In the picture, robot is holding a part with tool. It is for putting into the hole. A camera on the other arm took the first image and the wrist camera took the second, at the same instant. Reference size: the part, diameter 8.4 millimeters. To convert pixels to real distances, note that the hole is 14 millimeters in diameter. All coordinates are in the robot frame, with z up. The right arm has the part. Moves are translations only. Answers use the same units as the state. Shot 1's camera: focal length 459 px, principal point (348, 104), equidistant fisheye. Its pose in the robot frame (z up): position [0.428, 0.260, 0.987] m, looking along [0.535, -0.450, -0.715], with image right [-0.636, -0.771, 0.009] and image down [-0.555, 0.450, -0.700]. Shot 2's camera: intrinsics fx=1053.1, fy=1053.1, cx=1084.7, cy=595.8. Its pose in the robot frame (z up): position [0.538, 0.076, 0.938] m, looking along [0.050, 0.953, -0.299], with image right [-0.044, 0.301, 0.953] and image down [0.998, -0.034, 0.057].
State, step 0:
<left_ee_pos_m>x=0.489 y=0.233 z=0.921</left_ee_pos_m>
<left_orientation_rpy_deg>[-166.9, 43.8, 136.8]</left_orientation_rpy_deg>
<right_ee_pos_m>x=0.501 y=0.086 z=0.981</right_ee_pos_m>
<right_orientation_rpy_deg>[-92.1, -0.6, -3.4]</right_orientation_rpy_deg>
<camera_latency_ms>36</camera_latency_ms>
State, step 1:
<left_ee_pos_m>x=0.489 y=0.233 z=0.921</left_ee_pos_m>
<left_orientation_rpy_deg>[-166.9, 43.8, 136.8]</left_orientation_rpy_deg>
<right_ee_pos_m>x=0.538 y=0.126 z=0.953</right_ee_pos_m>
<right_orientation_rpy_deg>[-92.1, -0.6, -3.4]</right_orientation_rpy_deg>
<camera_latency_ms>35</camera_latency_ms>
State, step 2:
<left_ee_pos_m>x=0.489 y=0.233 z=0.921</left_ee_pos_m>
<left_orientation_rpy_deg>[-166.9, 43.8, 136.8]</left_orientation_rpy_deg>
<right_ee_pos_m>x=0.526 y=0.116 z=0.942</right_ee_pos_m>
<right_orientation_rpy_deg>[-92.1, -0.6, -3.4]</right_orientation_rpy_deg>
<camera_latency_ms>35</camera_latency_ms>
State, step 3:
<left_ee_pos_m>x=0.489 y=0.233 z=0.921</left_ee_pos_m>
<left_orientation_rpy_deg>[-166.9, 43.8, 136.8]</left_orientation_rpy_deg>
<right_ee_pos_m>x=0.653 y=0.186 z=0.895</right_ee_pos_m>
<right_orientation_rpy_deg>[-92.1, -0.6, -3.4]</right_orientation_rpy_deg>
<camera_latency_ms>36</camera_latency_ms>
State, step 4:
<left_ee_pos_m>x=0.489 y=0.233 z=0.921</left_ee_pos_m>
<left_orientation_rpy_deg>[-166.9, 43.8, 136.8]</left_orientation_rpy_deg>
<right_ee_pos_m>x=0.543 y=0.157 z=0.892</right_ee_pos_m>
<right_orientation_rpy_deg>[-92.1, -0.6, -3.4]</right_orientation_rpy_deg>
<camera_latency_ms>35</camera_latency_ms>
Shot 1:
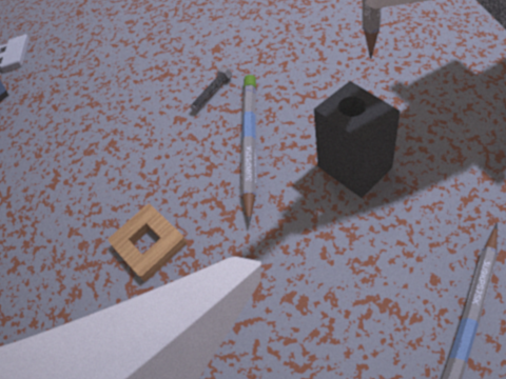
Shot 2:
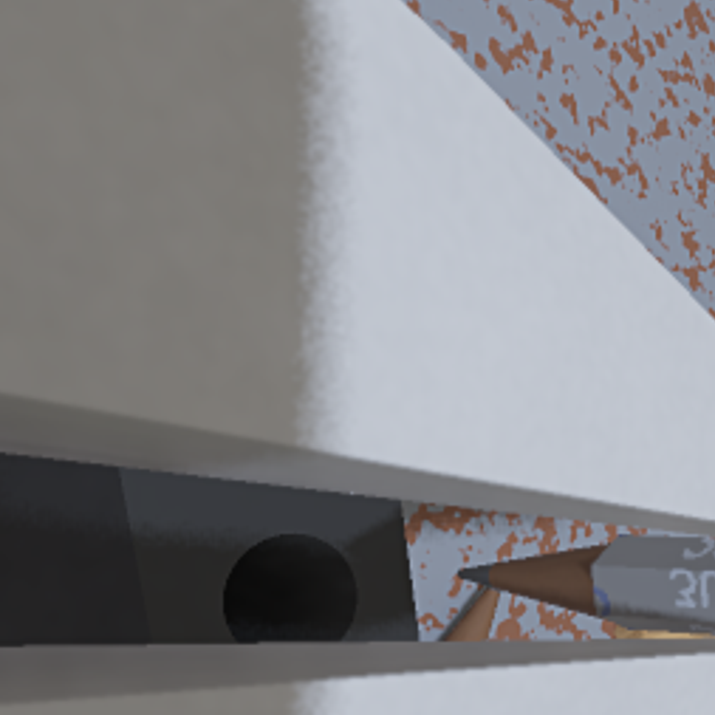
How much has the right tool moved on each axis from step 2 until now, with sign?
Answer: x=0.017 y=0.041 z=-0.050
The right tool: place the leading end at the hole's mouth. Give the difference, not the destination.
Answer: x=0.004 y=0.007 z=-0.030
